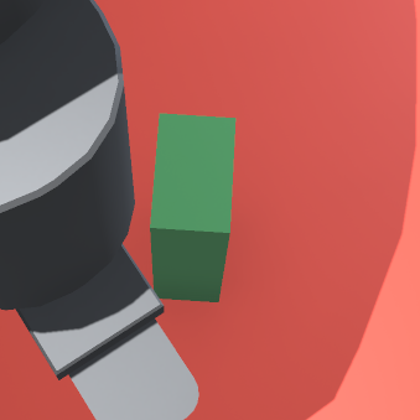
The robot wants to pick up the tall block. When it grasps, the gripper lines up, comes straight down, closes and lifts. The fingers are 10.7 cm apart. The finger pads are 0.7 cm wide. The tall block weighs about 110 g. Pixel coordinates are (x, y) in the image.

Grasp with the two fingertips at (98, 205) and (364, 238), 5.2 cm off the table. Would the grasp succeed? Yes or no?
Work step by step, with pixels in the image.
Way in: clear.
The fingers overlap it by 4.6 cm from their tips.
Width at the pads: 3.5 cm
Once gripped, the pads press on it head-on.
Weight: about 110 g
Center of mass: (191, 215), 0.2 cm horizontally from the middle of where it's gripped
The pads can hold that.
Answer: Yes
